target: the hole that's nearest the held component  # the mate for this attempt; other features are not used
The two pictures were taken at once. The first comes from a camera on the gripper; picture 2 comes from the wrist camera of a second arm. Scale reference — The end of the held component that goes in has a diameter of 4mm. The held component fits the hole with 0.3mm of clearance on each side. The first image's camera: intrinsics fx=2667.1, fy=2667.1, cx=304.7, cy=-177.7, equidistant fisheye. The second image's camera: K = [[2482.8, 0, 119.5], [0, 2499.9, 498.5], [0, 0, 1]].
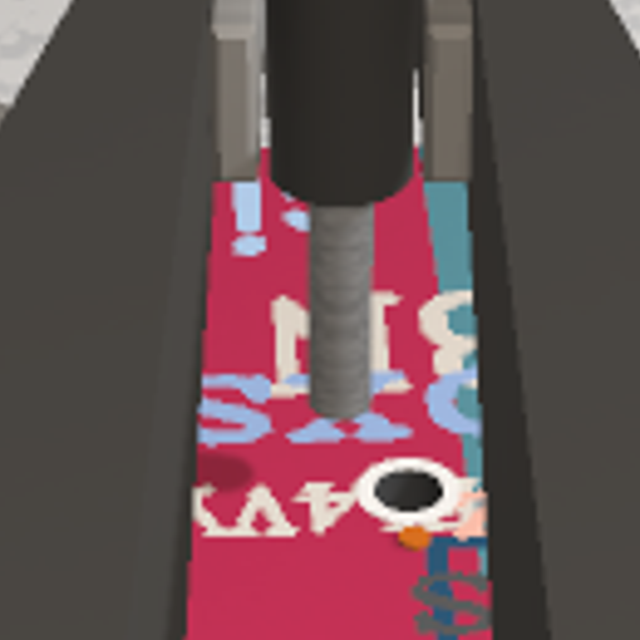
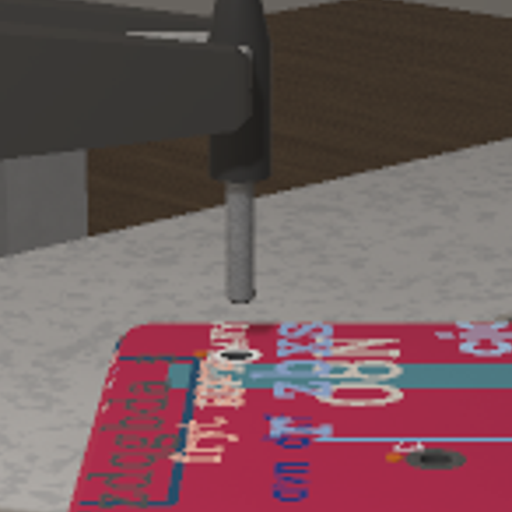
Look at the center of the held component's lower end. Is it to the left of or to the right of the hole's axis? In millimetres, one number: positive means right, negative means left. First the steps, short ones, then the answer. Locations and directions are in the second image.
Tip at (241, 301), hole at (237, 355)
Gap along the axis ≈ 6.5 mm
Pushed straight in, it lands at (241, 345)
Its miss has a component of 4.4 px right
Scale that way ≈ 7.08 px/mm
Offset = 4.4 / 7.08 = 0.6 mm
Answer: 0.6

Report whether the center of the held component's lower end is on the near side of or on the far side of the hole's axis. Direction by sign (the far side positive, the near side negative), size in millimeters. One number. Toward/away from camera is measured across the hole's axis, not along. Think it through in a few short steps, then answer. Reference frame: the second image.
The second image: tip at (241, 301), hole at (237, 355)
The first image: tip at (339, 408), hole at (408, 490)
Let g be the gap along the axis, d the offset away from the second image's camera, and s the offset to the right in the second image
s ≈ 0.6 mm
In the second image it looks 7.6 mm out along the axis: 0.95 g + 0.3 d = 7.6
In the first image it looks -4.5 mm across the axis (right is positive): -0.99 d - 0.13 s = -4.5
Solving: g = 6.6 mm, d = 4.5 mm
Answer: 4.5
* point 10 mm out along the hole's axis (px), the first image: (411, 366)
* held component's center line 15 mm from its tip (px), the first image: (340, 210)
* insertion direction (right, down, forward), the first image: [0.00, 0.91, 0.41]
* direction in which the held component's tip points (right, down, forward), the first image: [0.00, 0.91, 0.41]
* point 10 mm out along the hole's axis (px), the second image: (236, 286)
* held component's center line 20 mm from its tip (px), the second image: (239, 161)
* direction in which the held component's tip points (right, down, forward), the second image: [0.03, 0.93, 0.35]
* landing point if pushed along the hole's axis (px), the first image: (339, 488)

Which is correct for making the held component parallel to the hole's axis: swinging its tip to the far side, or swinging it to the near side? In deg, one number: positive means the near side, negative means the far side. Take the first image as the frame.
0
